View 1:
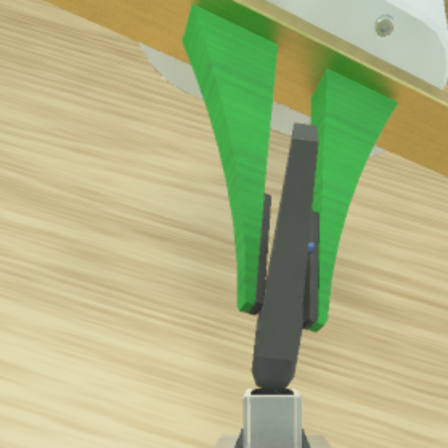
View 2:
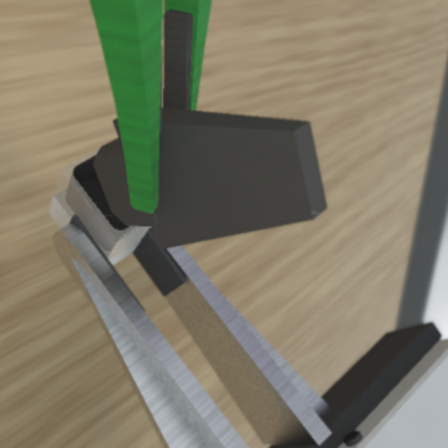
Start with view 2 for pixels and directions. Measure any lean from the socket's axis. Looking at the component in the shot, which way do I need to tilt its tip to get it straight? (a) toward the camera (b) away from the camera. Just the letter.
a
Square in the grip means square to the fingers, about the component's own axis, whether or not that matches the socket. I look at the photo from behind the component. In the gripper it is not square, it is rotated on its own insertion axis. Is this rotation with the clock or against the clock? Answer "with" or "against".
with
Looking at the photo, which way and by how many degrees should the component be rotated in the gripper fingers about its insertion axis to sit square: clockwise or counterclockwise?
counterclockwise, 12°
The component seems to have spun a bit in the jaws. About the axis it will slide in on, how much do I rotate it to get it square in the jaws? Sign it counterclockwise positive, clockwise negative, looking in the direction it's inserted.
12°
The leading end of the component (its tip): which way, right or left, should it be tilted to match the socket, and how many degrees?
Right, 31°
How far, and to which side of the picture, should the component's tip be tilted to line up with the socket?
31° to the right
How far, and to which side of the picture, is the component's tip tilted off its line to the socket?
31° to the left
